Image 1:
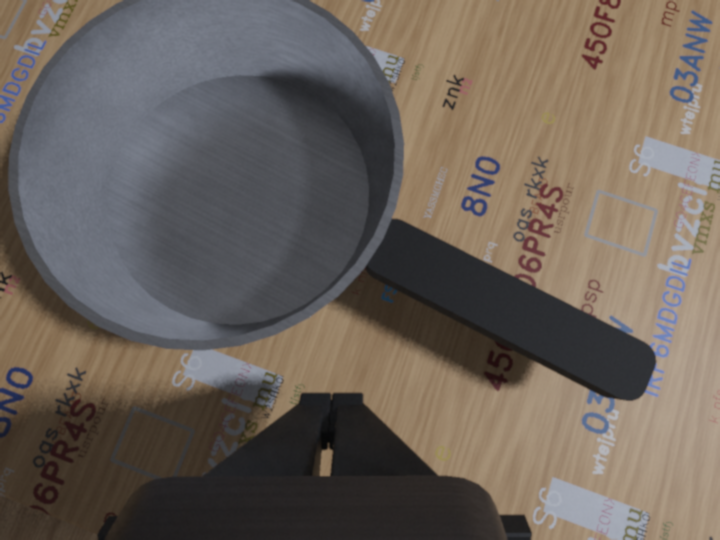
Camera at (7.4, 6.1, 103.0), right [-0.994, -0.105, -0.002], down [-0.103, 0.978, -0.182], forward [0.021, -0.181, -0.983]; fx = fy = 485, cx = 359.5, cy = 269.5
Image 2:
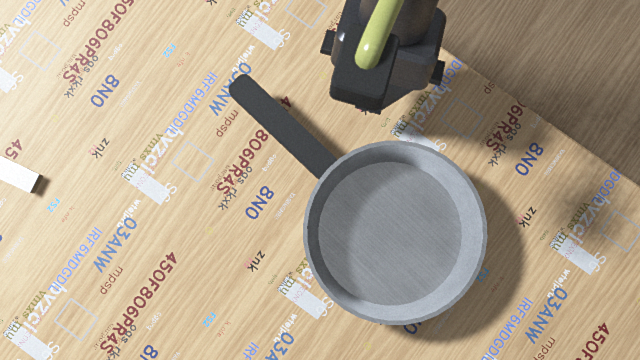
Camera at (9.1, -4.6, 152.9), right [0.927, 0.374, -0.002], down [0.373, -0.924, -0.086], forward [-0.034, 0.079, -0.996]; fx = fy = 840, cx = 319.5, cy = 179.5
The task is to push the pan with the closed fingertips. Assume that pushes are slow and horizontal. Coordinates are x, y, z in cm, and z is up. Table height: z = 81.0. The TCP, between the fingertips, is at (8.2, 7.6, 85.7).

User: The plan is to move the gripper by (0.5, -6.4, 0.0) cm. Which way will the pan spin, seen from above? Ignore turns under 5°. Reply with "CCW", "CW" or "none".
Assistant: CCW

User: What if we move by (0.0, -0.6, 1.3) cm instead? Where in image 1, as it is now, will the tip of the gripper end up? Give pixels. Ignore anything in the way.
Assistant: (332, 383)

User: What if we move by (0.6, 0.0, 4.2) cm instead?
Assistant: (300, 411)
